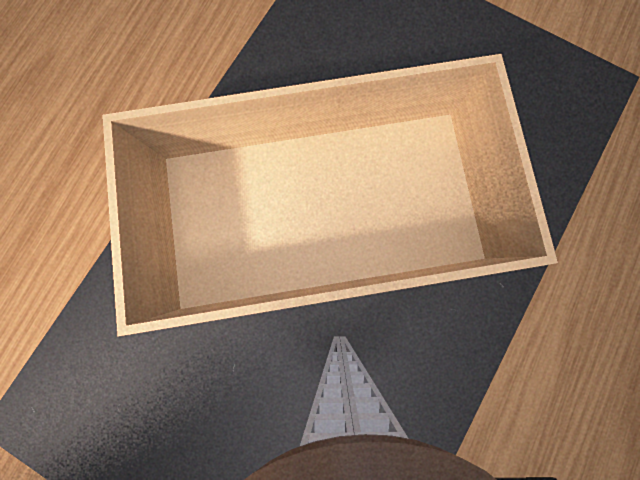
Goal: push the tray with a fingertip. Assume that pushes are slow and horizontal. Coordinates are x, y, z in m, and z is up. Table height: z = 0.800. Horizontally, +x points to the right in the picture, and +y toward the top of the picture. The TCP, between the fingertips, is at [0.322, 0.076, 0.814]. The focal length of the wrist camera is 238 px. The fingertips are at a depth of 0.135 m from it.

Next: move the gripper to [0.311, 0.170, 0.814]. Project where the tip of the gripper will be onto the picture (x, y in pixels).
[320, 184]

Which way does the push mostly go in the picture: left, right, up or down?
up

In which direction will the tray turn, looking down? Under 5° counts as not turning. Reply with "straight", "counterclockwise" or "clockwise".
straight

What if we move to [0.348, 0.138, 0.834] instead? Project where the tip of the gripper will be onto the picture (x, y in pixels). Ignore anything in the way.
[390, 233]

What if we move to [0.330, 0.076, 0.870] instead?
[376, 399]

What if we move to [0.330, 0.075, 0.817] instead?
[353, 349]
